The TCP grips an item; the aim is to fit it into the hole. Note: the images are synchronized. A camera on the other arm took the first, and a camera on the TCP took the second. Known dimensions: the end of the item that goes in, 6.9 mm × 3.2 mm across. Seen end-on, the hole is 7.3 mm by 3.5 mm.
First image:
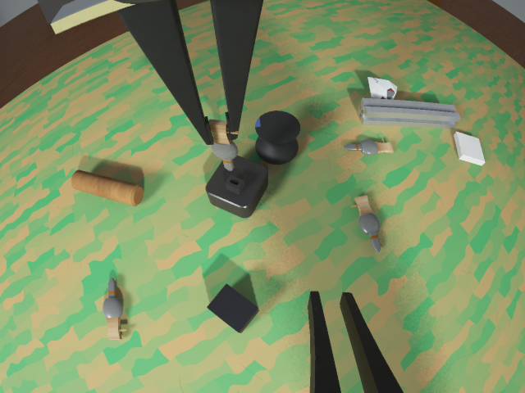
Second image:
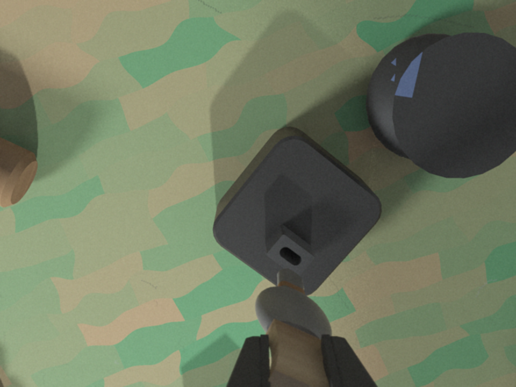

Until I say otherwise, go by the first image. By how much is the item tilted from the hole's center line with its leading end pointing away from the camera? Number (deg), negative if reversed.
-1
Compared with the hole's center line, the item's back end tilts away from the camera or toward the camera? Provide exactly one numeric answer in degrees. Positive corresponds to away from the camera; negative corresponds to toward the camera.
+1
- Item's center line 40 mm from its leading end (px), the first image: (220, 132)
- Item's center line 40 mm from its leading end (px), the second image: (297, 361)
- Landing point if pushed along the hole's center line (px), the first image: (232, 180)
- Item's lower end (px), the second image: (289, 271)
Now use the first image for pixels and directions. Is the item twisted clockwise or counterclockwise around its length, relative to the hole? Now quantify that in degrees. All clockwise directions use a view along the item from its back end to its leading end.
Counterclockwise, 13°
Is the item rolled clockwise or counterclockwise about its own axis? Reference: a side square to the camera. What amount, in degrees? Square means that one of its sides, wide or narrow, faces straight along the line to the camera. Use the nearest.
Unclear from this view: somewhere between 51° clockwise and 21° clockwise. A closer look or another angle would help.
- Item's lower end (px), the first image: (230, 170)
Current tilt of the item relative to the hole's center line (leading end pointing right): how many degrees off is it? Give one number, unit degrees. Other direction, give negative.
+3
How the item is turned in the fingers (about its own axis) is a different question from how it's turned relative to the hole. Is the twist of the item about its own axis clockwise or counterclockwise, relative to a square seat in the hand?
Clockwise
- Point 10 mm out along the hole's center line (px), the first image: (233, 174)
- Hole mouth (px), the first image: (234, 181)
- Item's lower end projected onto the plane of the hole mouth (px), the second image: (285, 251)
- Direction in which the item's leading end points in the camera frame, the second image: [0.03, -0.26, 0.97]
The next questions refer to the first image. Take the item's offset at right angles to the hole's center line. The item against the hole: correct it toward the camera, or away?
toward the camera
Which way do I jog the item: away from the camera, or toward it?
toward
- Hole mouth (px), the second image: (290, 256)
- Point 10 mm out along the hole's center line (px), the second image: (293, 270)
